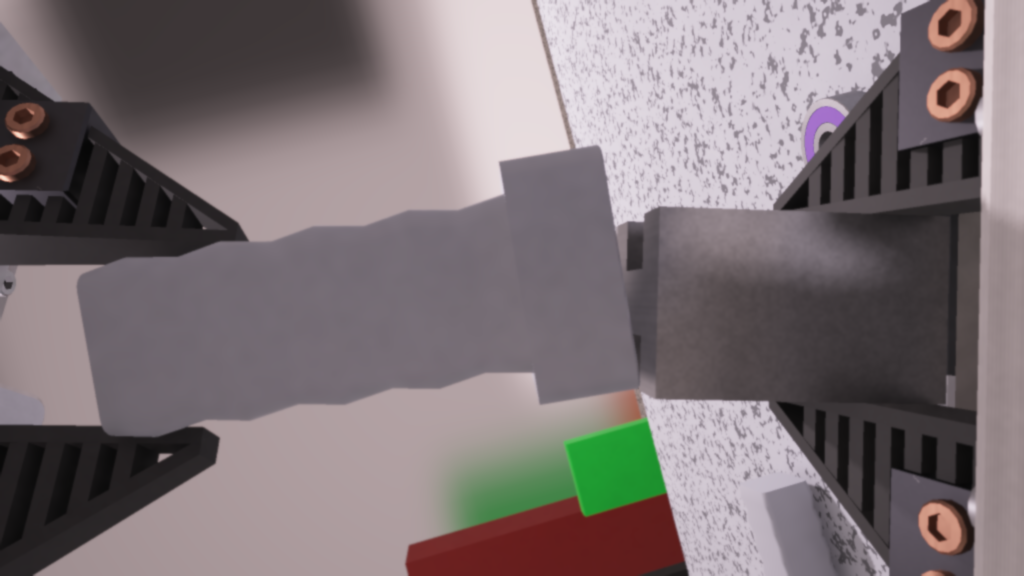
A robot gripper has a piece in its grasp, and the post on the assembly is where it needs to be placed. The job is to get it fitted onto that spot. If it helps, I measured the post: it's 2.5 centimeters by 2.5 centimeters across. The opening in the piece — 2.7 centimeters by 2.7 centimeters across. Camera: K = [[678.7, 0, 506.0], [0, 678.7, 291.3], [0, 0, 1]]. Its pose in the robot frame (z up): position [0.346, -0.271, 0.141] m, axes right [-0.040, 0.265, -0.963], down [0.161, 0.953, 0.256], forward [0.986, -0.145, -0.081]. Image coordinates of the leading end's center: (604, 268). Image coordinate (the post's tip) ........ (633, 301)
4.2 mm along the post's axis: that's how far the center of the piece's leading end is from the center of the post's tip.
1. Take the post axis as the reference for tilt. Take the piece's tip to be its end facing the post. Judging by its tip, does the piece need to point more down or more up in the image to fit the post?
down

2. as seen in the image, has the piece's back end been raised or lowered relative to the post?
it's been lowered.

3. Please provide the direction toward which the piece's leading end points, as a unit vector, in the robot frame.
[-0.07, 0.10, -0.99]

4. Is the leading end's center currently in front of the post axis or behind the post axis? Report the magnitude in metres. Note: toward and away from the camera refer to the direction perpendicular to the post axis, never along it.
Behind, 0.0016 m

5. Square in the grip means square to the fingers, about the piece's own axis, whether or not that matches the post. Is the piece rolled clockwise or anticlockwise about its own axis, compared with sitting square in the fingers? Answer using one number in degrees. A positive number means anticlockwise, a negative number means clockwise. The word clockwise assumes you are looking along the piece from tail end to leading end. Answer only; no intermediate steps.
-25

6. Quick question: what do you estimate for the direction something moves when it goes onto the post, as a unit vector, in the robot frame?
[0.03, 0.28, -0.96]

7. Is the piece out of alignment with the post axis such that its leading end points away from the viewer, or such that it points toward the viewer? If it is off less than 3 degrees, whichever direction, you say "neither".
Toward

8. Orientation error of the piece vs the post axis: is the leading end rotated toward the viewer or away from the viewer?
Toward

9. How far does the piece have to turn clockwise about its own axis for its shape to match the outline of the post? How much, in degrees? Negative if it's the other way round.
-1

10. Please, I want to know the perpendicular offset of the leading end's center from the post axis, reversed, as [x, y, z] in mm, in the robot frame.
[-0.7, 4.9, 1.4]

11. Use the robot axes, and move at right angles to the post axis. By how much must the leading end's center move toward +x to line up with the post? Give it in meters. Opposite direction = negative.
-0.0007

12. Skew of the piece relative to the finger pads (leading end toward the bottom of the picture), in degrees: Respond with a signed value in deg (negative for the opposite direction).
-8

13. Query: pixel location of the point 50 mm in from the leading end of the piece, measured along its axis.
(275, 324)

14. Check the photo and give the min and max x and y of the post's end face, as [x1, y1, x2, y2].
[612, 209, 659, 396]

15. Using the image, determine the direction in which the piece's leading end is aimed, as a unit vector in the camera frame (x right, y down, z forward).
[0.99, -0.17, -0.01]

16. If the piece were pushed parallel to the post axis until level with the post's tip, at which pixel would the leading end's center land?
(631, 269)

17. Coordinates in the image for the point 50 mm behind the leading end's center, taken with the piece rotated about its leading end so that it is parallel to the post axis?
(262, 258)
